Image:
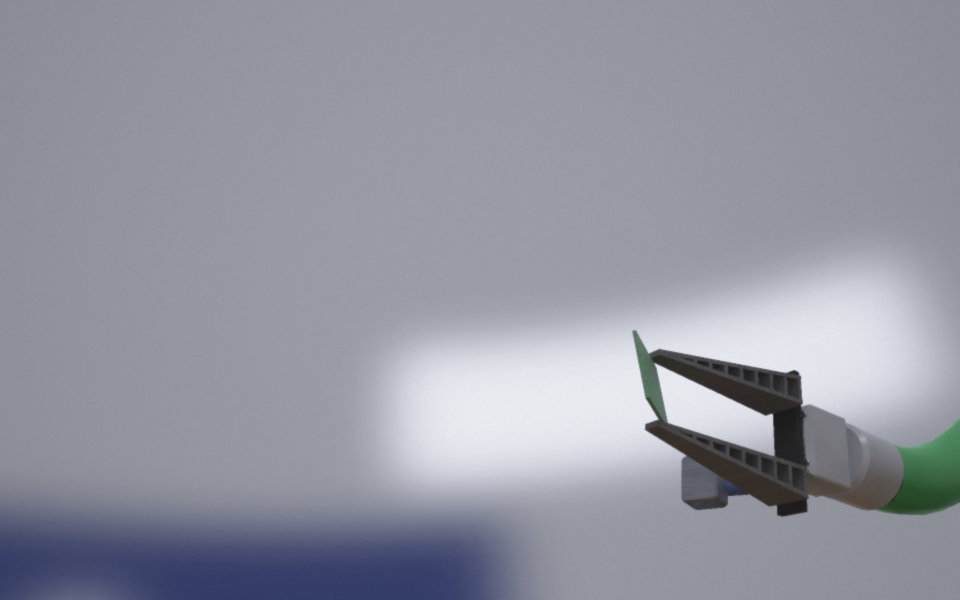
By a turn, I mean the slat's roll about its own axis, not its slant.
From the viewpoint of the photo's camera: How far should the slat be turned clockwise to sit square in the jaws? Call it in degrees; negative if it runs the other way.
12
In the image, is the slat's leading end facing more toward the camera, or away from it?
toward
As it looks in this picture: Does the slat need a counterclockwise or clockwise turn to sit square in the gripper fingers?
clockwise
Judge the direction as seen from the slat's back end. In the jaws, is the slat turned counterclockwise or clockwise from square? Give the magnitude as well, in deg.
clockwise, 12°
